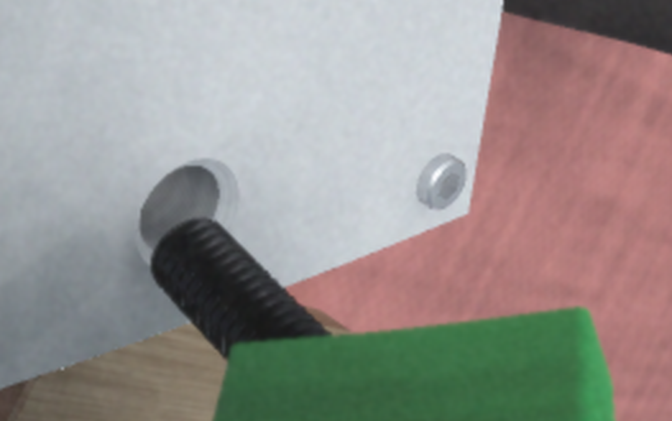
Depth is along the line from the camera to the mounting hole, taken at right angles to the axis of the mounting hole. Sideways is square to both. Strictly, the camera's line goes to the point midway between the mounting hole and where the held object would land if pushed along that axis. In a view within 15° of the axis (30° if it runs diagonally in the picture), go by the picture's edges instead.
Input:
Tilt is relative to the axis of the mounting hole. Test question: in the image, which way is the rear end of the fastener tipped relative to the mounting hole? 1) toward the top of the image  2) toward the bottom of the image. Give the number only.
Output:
2

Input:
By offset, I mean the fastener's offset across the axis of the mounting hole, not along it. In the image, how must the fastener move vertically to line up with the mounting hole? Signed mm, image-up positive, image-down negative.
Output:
+2.1 mm

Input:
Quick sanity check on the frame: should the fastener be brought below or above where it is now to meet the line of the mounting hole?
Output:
Above

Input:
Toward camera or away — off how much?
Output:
3.3 mm toward the camera.
